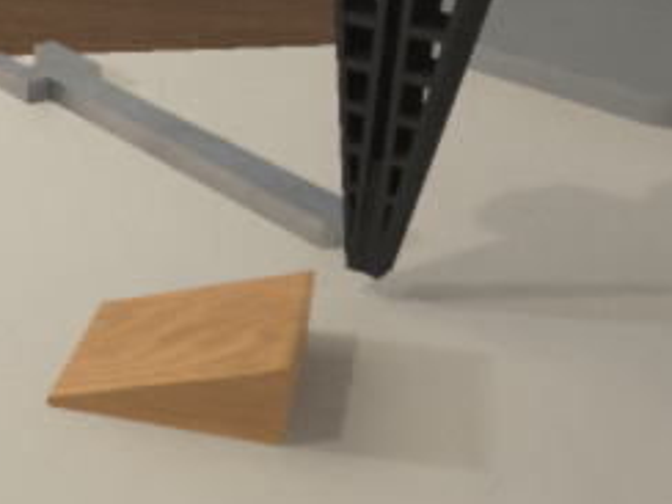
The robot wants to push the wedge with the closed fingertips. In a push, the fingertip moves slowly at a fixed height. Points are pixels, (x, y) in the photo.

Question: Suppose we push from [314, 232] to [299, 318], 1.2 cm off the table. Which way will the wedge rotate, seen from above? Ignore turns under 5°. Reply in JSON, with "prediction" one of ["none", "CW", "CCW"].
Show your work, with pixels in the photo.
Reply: In the photo, it goes mostly down.
The center of mass is at [213, 352]. Projected to the push's height, it's at [213, 341].
The push's line passes right of the center of mass.
Pushing down, right of the center of mass, turns it clockwise.
Answer: {"prediction": "CW"}
